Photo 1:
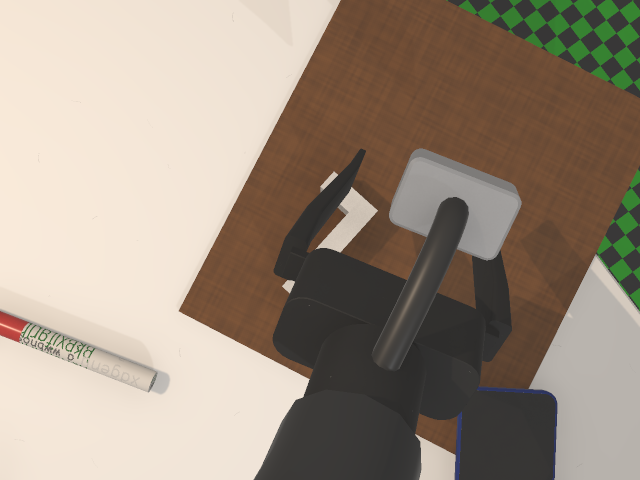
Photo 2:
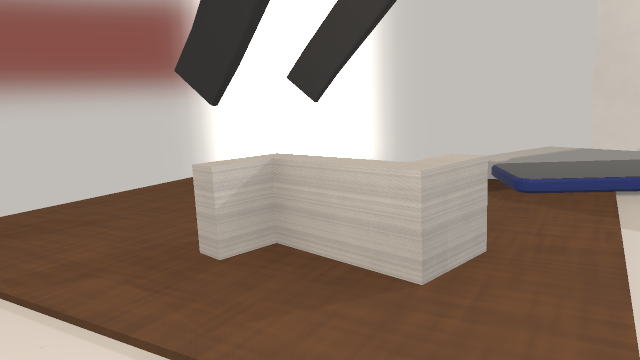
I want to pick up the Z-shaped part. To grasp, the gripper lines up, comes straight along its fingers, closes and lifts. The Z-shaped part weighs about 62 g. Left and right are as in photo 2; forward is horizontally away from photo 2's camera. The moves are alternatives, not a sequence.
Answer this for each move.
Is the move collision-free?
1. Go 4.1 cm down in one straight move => No
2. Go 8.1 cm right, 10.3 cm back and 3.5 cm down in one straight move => Yes
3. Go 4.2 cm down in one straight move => No
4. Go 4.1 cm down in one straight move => No
